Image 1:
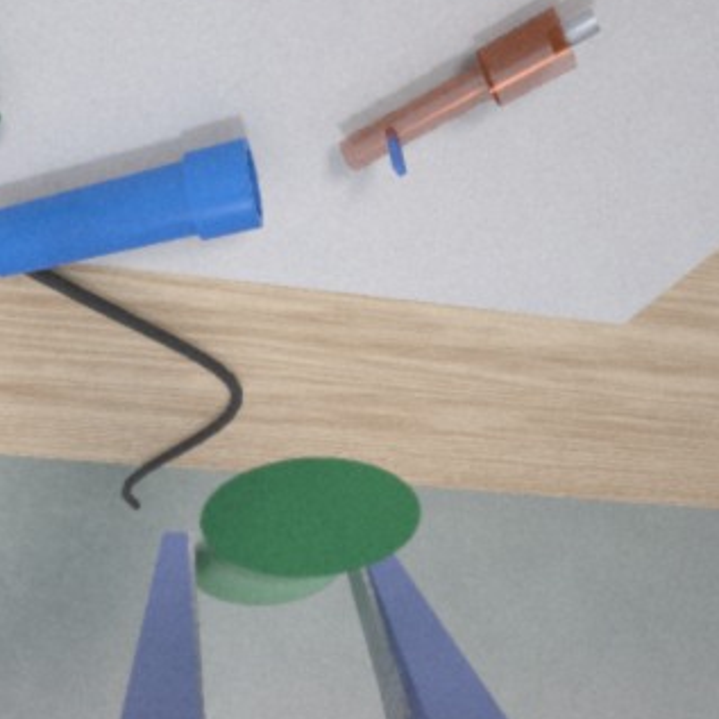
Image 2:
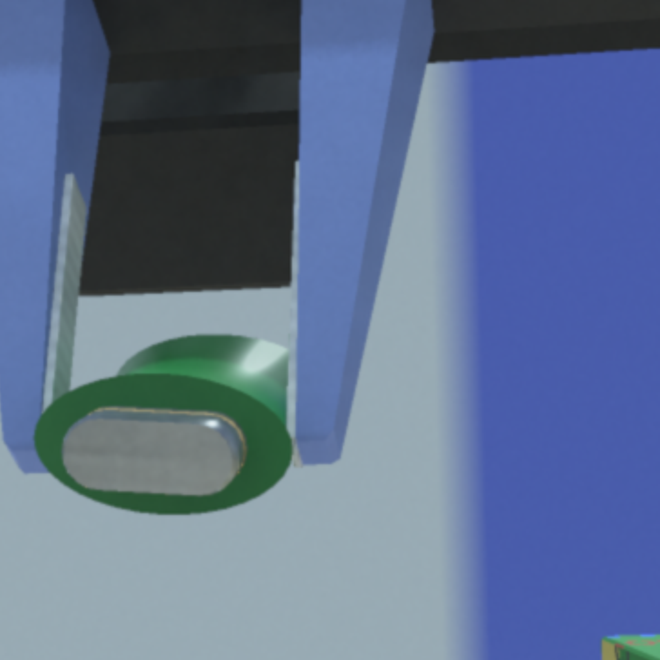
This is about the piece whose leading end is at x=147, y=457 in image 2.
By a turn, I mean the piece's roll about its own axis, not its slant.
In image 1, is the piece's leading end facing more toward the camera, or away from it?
Away
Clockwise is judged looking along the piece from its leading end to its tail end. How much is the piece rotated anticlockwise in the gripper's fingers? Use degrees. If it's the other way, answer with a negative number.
-5
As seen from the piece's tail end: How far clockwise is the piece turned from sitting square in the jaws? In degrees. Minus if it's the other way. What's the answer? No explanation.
-5
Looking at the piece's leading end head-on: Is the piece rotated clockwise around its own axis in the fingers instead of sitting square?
Yes
